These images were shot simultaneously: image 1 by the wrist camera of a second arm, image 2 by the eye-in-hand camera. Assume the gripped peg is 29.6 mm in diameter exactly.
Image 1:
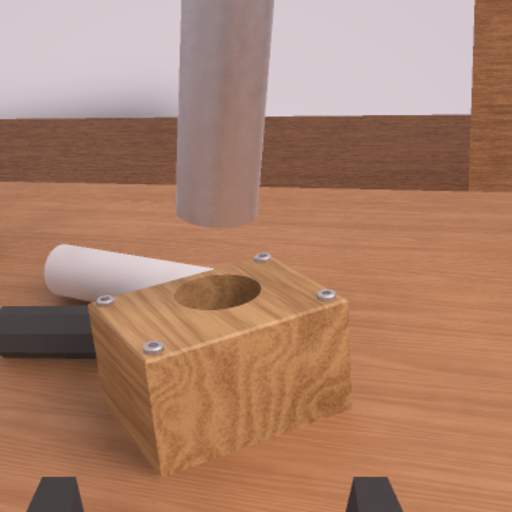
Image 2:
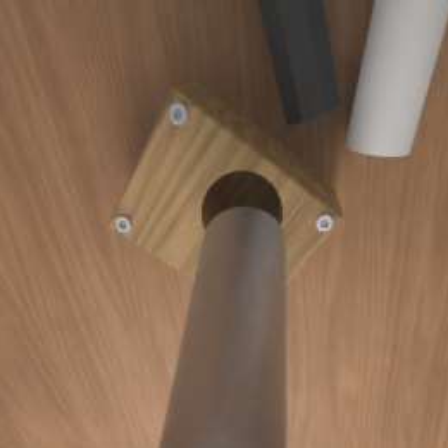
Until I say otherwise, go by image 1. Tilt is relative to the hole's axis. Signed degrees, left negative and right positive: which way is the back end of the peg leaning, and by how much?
+8°
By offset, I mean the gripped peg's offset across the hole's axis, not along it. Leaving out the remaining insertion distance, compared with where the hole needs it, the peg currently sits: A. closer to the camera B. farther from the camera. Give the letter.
B
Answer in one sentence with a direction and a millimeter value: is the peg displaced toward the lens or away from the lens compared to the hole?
It is displaced 2 mm away from the lens.
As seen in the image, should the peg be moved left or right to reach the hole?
Left
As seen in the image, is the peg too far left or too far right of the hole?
Too far right
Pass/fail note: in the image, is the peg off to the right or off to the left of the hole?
Off to the right
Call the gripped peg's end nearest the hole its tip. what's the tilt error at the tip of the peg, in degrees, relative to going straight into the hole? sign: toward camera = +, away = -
-5°
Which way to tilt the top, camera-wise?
Away from the camera.
